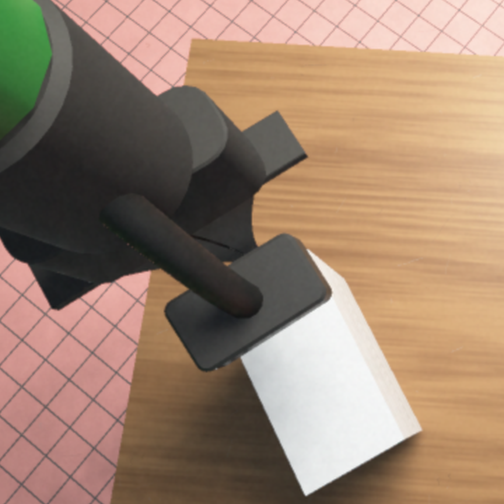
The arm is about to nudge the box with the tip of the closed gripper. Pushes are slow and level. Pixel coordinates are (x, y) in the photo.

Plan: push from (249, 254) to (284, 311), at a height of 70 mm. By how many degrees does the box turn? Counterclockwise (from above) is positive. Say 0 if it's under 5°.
0
